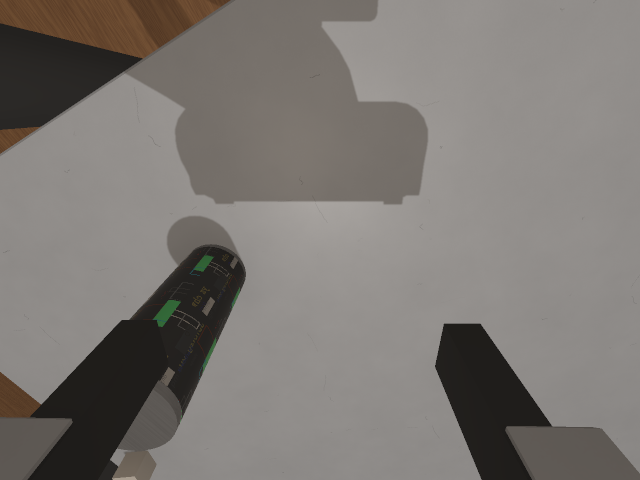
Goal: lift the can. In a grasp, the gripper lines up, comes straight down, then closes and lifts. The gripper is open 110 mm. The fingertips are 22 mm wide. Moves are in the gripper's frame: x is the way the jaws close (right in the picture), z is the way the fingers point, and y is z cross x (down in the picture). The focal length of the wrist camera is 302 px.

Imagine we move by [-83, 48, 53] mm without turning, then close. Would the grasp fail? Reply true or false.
false

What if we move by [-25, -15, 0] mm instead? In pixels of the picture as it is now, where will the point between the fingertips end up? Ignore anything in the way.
[234, 310]

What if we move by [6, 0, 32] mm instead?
[316, 295]

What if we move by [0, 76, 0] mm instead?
[304, 457]

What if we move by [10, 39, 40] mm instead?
[324, 343]
